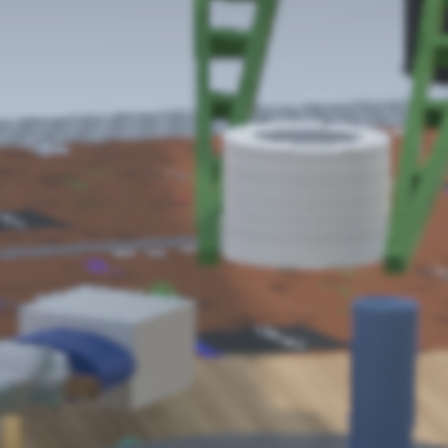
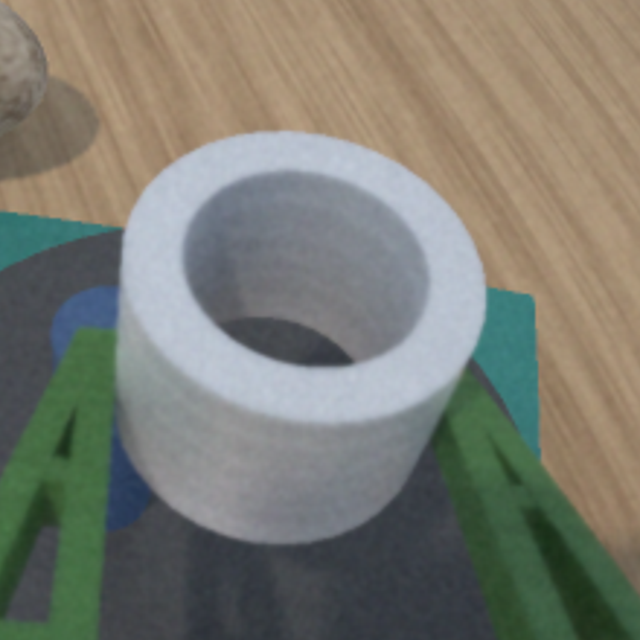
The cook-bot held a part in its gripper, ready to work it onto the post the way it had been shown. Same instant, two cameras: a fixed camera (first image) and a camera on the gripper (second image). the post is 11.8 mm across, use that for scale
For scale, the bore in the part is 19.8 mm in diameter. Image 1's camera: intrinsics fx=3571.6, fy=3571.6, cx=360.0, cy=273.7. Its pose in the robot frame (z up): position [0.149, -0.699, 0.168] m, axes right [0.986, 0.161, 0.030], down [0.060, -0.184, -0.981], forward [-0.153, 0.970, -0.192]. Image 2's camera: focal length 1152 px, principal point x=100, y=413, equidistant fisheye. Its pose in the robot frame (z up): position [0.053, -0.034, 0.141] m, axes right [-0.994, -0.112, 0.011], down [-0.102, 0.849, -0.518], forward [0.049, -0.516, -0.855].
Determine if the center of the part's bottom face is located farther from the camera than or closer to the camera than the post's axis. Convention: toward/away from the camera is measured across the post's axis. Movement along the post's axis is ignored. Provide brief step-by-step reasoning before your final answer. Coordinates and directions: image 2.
Image 2: leading end at x=270, y=403, post at x=108, y=332
Image 1: leading end at x=304, y=253, post at x=385, y=302
Let g be the gap along the axis, d the offset away from image 2's camera, and s the offset to the right in image 2
s ≈ 16.5 mm
In image 2 it looks -6.1 mm out along the axis: 0.58 g + 0.81 d - 0.1 s = -6.1
In image 1 it looks 8.2 mm out along the axis: 0.98 g - 0.2 d + 0.04 s = 8.2
Solving: g = 5.7 mm, d = -9.6 mm
So: closer
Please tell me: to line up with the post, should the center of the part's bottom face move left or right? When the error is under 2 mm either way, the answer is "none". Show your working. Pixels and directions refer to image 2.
Leading end at x=270, y=403, post at x=108, y=332
Gap along the axis ≈ 5.8 mm
Pushed straight on, it lands at x=262, y=434
Its miss has a component of 166.1 px right
Scale that way ≈ 10.05 px/mm
Offset = 166.1 / 10.05 = 16.5 mm
So: left
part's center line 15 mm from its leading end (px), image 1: x=306, y=169
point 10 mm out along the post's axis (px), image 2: x=110, y=271
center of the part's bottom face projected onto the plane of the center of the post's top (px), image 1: x=304, y=285
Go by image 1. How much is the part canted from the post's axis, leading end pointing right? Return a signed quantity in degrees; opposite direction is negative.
0
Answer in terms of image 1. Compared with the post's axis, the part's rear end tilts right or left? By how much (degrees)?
0°
